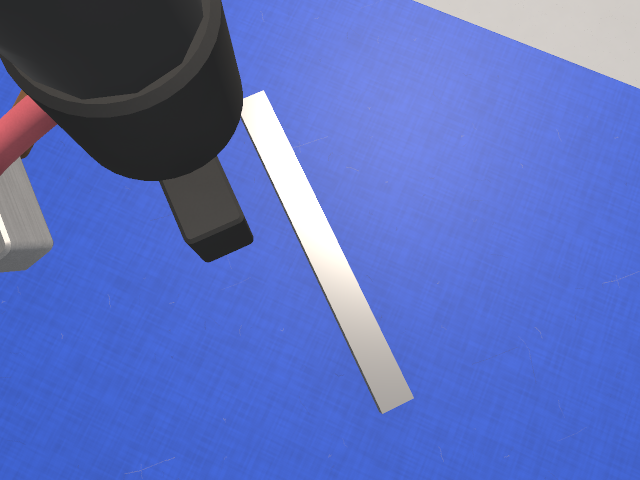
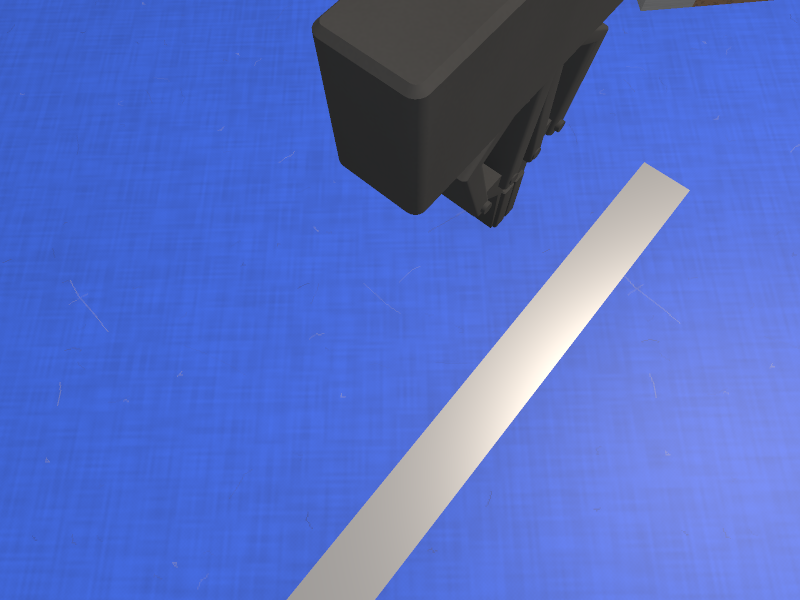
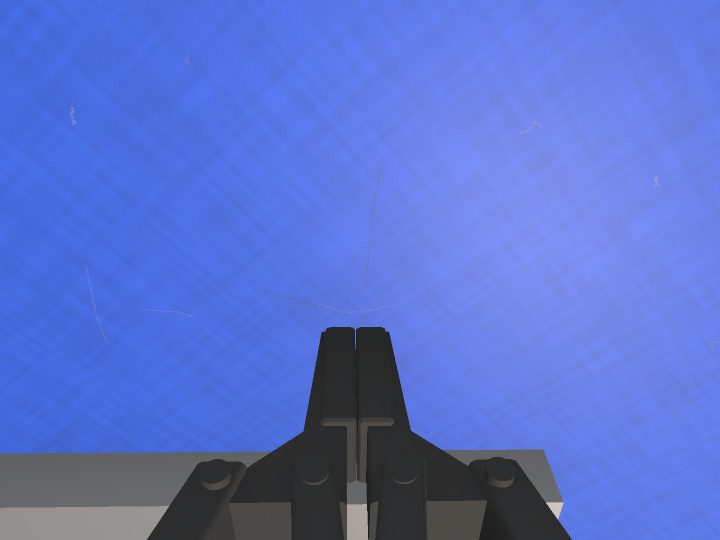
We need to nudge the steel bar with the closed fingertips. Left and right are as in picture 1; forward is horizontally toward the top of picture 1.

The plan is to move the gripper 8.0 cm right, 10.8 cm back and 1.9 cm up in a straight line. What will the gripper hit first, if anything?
Nothing
